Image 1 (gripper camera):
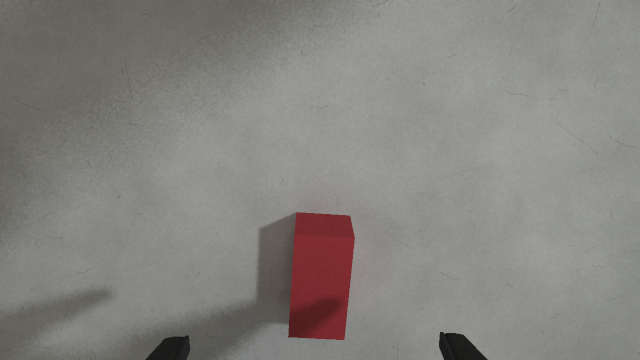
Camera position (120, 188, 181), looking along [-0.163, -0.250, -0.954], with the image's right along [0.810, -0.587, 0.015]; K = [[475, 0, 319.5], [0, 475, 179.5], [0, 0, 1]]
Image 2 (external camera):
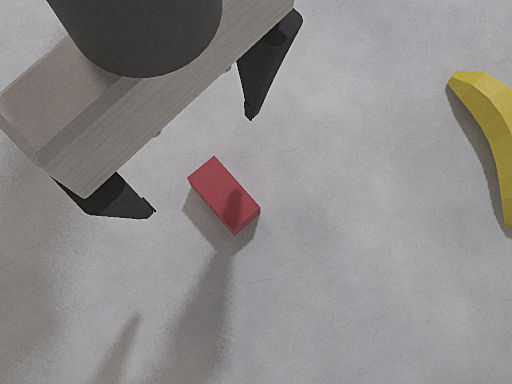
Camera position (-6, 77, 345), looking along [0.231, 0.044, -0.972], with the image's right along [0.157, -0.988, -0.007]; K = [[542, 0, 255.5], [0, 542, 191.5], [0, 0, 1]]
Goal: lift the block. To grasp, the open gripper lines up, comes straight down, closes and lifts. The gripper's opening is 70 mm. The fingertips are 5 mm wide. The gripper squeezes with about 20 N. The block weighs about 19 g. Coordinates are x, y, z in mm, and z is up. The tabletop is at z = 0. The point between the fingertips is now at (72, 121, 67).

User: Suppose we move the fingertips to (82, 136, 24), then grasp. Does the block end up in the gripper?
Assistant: No.

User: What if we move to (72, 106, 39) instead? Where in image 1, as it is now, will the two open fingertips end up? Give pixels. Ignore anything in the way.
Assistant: (238, 320) and (440, 318)

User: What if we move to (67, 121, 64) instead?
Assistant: (180, 342) and (422, 339)

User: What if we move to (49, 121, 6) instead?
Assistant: (184, 277) and (354, 275)

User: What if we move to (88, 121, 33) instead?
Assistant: (249, 256) and (452, 254)

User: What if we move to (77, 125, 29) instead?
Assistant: (220, 257) and (418, 255)

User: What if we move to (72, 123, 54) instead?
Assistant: (198, 311) and (425, 308)
